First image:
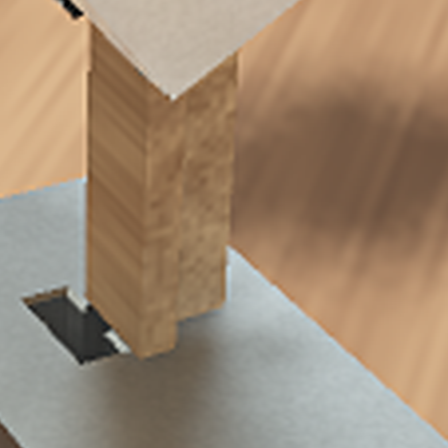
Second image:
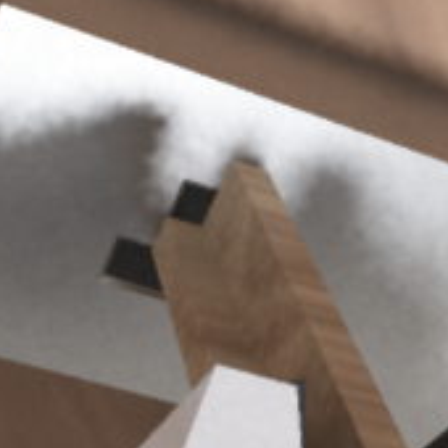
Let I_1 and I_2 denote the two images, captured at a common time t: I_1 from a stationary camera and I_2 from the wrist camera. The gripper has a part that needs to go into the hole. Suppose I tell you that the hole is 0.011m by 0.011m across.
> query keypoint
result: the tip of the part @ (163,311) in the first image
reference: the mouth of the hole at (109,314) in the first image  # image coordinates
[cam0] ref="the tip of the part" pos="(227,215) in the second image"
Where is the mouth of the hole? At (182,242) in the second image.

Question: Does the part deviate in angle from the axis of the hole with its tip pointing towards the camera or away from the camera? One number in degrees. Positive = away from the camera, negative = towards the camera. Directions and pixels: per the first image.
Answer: 3.1
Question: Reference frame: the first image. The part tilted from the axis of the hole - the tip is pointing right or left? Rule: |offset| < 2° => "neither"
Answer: neither
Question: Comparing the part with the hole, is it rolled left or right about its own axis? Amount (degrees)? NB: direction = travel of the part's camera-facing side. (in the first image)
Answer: 0.0°
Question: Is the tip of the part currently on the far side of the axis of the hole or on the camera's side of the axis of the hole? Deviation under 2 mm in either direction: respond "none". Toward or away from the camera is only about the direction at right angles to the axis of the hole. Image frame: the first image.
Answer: none
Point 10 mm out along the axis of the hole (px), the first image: (110,217)
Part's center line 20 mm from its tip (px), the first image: (171,119)
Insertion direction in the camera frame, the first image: [-0.02, 0.88, 0.47]
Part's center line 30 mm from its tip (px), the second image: (313,424)
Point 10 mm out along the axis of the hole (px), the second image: (197,299)
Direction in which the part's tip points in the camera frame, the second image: [-0.27, -0.29, 0.92]
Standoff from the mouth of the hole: 0.5 mm
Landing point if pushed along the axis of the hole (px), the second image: (226,212)
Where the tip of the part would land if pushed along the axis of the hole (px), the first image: (163,316)
